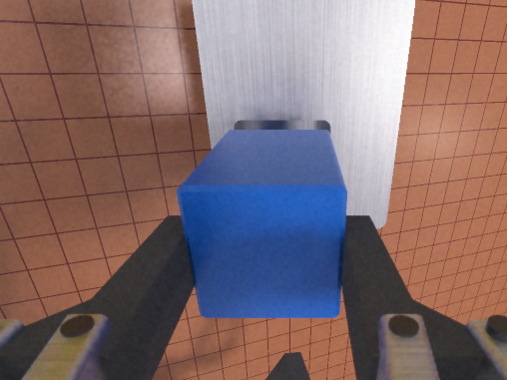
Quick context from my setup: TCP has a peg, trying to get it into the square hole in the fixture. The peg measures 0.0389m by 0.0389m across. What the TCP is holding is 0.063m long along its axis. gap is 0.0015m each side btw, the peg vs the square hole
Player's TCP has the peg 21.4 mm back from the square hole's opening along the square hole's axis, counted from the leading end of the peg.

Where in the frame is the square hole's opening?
[283, 168]

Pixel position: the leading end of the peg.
[280, 179]

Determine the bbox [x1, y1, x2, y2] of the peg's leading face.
[229, 132, 327, 220]

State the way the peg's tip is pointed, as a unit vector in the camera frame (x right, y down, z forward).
[0.00, -0.51, 0.86]

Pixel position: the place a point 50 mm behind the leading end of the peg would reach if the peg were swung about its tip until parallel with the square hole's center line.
[272, 236]

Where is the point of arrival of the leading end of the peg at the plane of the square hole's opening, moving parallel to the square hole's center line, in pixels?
[282, 163]

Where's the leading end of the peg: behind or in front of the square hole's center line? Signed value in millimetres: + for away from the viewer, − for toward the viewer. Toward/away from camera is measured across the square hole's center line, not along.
-2.0

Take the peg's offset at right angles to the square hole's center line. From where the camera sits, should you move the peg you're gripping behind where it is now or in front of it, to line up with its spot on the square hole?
Behind

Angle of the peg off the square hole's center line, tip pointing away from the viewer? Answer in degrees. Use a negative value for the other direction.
0
